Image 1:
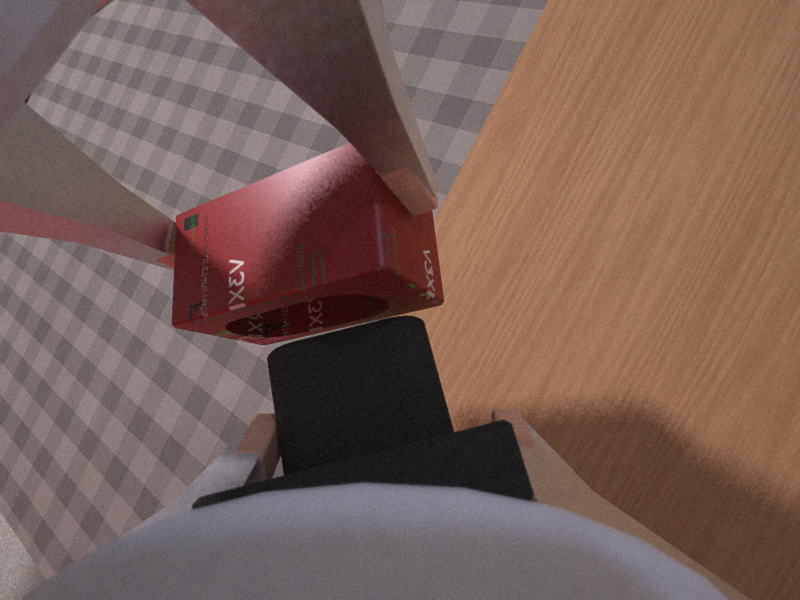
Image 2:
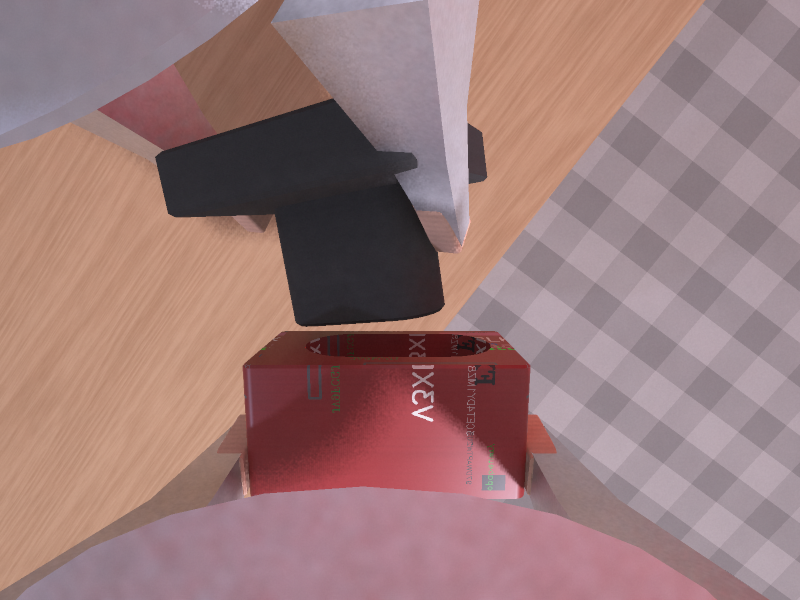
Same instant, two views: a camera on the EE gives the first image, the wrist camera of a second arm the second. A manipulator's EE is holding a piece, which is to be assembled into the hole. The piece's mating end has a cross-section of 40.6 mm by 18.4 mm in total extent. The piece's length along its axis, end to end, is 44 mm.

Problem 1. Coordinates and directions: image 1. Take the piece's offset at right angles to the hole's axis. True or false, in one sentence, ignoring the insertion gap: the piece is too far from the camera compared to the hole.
True, it is too far from the camera.
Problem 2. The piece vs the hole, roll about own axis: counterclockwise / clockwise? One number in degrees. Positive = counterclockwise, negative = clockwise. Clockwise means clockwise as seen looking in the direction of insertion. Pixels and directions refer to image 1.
-23
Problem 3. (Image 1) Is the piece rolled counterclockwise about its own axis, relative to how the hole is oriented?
No
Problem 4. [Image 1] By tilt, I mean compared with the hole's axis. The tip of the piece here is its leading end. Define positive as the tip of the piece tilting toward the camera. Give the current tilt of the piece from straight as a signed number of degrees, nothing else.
-5
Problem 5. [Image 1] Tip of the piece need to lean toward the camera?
Yes
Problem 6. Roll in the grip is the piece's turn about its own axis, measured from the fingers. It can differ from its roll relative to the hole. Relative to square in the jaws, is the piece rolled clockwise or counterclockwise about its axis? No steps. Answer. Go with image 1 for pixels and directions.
Counterclockwise
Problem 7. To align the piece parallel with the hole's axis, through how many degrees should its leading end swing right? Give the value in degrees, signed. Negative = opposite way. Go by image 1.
7
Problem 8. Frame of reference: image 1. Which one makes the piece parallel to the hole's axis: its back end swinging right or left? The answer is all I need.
Left
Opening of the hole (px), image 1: (305, 318)
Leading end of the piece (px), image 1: (346, 338)
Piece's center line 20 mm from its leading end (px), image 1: (362, 417)
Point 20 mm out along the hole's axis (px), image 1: (309, 398)
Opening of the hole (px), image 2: (398, 344)
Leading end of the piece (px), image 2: (368, 316)
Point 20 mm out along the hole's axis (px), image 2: (398, 261)
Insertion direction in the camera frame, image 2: [0.00, 0.99, 0.17]
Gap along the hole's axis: 5.8 mm
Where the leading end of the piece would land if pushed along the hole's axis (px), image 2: (368, 338)
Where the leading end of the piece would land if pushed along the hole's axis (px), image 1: (344, 317)
